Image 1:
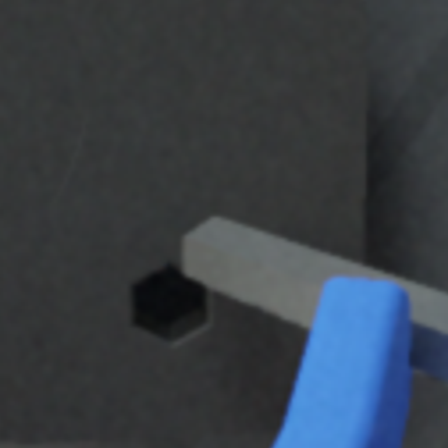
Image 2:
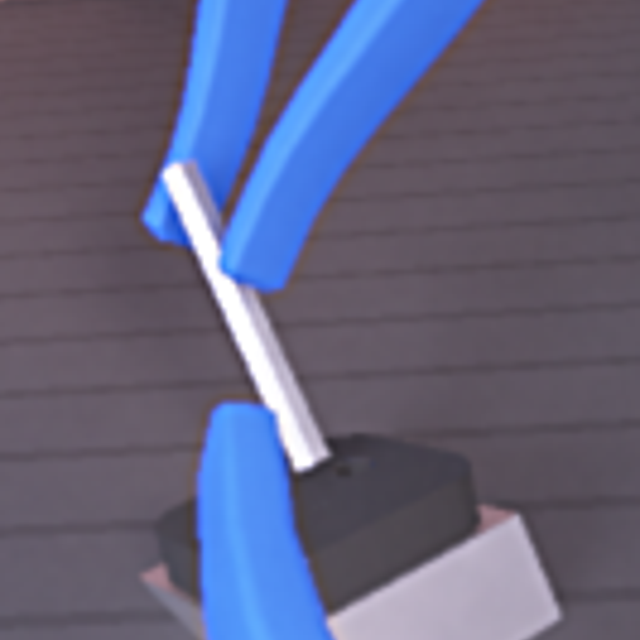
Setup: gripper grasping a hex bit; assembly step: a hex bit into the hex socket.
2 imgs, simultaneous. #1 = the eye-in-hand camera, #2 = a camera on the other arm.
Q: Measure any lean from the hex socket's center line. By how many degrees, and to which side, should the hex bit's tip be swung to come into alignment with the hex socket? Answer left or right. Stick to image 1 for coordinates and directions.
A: 22 degrees, right
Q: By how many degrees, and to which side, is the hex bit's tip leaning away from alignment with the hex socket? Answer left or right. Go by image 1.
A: 22 degrees, left
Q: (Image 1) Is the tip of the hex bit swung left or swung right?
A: It's swung left.
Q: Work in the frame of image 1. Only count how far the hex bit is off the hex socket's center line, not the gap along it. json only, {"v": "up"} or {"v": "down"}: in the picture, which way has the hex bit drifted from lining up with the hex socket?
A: {"v": "up"}
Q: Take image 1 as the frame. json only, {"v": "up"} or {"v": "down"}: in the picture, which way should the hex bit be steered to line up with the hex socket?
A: {"v": "down"}
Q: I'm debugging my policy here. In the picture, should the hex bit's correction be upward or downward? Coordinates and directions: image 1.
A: Downward
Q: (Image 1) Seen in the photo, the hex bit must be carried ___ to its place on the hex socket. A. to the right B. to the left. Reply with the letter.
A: B
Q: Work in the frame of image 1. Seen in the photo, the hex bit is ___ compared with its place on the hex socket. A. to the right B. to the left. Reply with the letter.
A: A
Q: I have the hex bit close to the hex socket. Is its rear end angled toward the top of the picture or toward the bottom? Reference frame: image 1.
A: Bottom
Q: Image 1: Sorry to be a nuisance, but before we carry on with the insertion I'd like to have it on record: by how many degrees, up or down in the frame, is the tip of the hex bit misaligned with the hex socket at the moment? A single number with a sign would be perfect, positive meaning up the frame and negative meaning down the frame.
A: +3°
